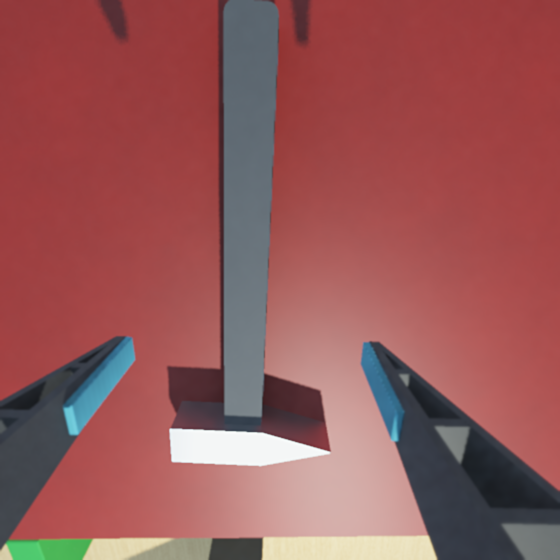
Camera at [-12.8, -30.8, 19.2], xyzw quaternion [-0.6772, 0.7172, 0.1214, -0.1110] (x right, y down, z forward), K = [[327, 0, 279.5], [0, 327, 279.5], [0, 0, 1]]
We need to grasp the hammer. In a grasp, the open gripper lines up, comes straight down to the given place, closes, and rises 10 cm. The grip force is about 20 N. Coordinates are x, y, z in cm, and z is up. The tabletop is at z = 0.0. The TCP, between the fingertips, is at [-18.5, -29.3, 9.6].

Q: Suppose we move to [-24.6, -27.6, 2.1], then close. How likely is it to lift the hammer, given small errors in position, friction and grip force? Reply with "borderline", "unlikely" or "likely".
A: borderline

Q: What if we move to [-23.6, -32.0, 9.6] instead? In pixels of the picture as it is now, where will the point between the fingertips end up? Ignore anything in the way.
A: [328, 462]

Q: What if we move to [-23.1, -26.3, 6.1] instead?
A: [200, 397]
